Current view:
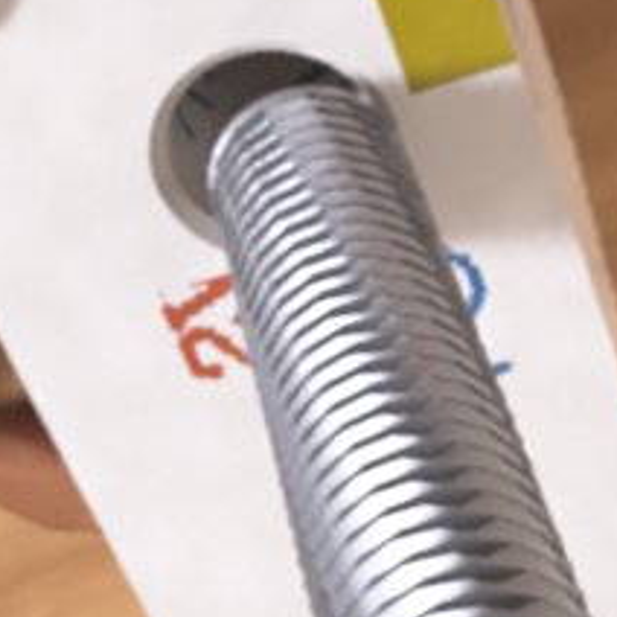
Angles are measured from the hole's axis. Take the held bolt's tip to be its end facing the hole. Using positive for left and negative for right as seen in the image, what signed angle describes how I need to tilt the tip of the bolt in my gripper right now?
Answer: -5°

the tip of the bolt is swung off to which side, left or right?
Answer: left

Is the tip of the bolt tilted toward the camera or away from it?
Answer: away

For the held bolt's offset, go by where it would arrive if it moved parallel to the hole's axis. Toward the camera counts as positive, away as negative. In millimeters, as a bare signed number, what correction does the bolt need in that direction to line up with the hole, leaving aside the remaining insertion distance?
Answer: 1.1

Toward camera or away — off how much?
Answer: 1.1 mm away from the camera.

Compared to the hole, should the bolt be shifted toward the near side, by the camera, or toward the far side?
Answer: Toward the near side, 1.1 mm.

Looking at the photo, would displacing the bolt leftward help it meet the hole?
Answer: Yes
